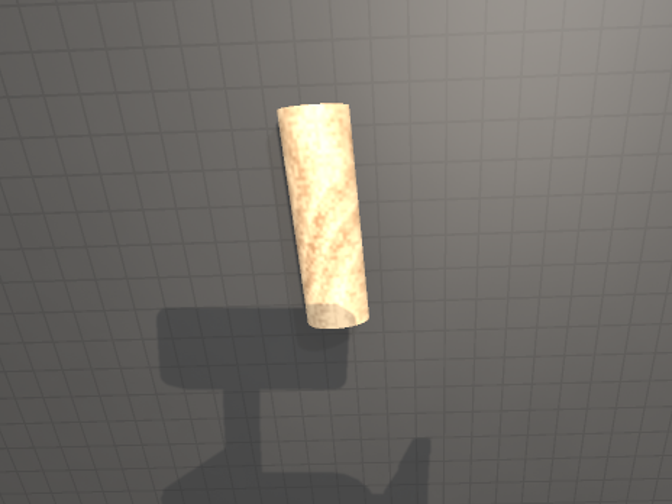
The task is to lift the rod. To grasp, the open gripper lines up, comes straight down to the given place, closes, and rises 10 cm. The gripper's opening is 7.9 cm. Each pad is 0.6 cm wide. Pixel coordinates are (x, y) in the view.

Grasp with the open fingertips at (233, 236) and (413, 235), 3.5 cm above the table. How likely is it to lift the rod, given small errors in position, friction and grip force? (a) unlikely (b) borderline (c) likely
a
